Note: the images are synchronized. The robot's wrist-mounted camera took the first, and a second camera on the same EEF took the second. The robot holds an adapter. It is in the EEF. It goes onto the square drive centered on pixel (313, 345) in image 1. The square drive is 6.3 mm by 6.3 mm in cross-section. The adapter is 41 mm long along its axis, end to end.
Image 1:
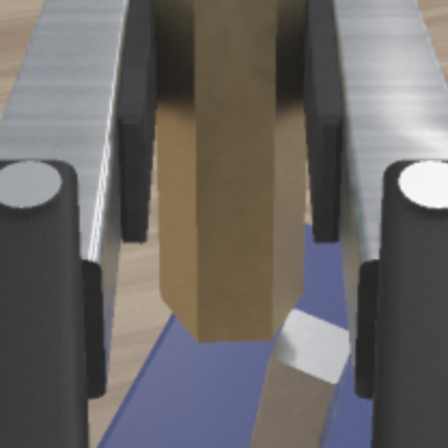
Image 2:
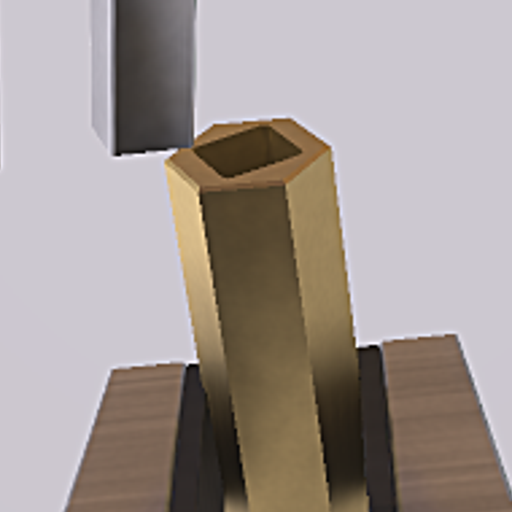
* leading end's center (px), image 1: (231, 297)
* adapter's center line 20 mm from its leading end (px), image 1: (232, 114)
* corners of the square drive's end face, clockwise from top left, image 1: (291, 307), (357, 334), (336, 385), (269, 356)
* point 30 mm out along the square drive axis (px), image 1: (378, 80)
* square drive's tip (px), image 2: (142, 135)
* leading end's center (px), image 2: (246, 150)
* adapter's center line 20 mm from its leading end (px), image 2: (279, 370)
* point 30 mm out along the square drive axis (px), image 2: (141, 476)
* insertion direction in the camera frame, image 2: [0.04, -0.94, -0.34]
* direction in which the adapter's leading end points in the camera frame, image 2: [-0.12, -0.92, -0.38]
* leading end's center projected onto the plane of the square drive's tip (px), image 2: (247, 126)
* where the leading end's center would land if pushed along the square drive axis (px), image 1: (228, 313)
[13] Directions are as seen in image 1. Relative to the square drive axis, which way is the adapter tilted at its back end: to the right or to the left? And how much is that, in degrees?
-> 9° left
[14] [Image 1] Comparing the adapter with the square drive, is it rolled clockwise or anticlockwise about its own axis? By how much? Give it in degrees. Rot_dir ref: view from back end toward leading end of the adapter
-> 7° clockwise
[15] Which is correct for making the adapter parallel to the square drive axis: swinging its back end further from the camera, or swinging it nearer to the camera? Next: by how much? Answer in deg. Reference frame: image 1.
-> 1° nearer
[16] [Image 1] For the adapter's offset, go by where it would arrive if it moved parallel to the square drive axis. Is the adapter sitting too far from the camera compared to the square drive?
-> Yes
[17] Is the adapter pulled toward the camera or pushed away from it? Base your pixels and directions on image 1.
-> pushed
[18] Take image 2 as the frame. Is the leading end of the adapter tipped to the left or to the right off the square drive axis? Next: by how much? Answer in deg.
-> 9° left
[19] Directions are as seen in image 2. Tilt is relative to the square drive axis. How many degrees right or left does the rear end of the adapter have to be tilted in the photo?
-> 9° left.
